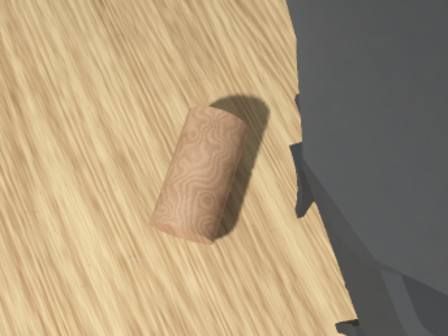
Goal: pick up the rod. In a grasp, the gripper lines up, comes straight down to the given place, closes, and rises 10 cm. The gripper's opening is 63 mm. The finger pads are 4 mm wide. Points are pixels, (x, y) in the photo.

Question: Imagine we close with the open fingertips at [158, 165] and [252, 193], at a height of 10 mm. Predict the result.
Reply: It's held firmly, and lifts cleanly.
